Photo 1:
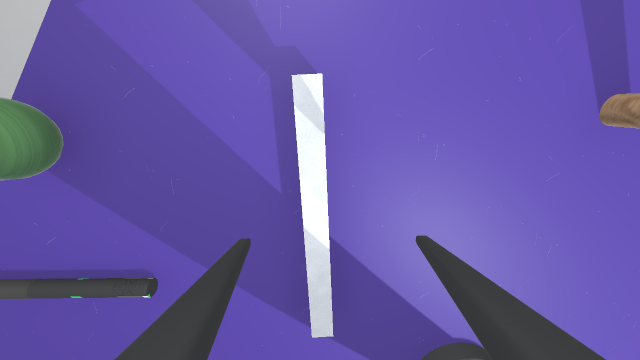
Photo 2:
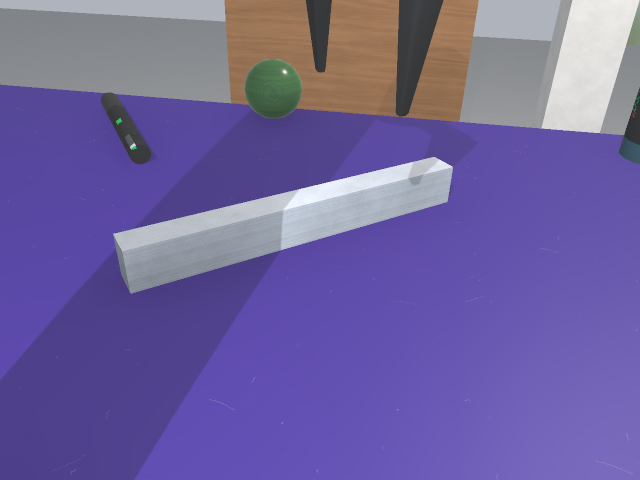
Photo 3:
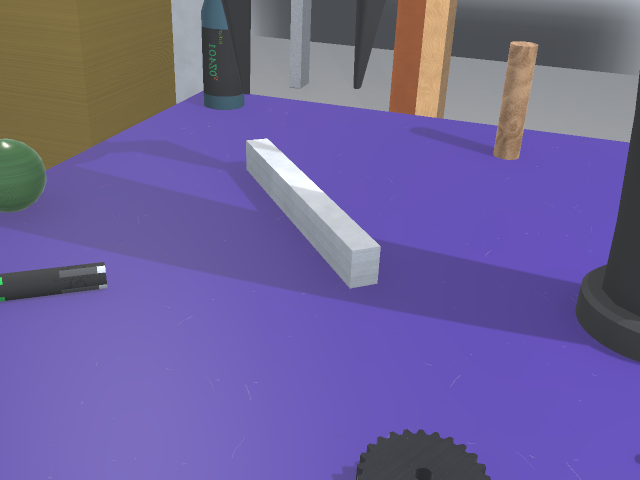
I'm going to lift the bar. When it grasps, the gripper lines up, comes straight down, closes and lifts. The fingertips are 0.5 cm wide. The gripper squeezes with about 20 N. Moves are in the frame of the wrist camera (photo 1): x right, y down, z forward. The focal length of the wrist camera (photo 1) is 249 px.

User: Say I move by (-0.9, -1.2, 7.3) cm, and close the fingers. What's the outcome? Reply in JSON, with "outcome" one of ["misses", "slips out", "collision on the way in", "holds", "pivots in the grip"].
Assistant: {"outcome": "holds"}
